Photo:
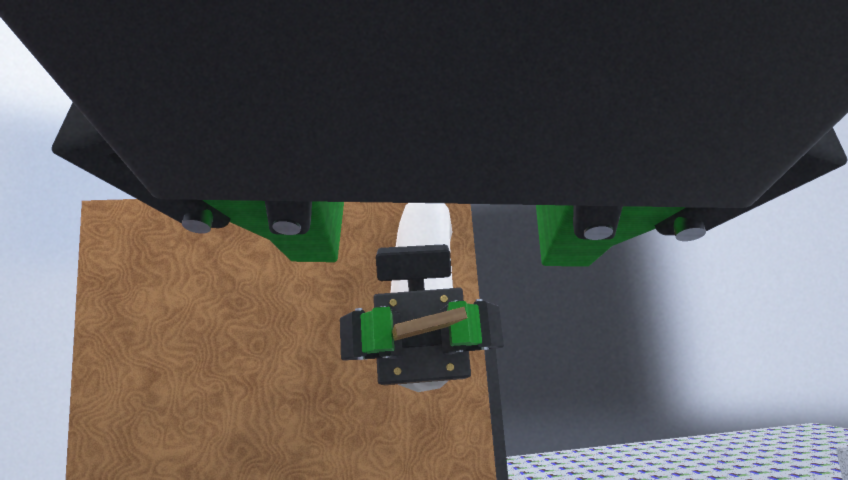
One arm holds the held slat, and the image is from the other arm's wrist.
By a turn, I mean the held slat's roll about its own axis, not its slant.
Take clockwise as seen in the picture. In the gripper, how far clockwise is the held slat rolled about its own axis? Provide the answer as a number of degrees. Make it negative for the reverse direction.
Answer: -10
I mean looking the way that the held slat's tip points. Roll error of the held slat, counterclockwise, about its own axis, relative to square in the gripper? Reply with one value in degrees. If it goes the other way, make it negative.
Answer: -10
